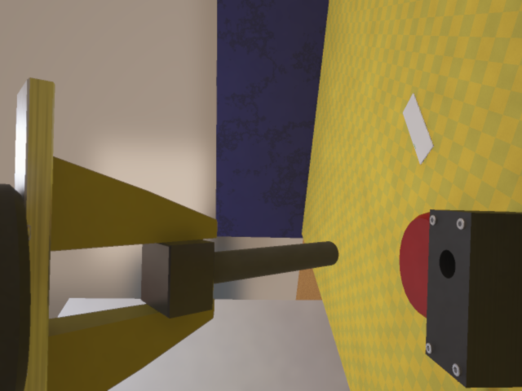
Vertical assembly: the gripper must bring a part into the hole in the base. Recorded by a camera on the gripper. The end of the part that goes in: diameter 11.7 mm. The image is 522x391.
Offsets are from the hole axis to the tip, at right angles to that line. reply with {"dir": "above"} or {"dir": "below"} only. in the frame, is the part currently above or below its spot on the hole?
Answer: {"dir": "above"}
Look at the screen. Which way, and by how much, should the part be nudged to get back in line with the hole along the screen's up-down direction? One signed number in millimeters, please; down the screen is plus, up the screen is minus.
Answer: +4.3 mm
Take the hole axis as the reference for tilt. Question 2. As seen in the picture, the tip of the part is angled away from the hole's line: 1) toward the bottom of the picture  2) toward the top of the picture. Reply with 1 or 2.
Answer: 2
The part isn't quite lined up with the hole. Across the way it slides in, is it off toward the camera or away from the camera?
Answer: toward
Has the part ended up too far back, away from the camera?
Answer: No
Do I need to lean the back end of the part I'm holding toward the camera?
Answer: No.
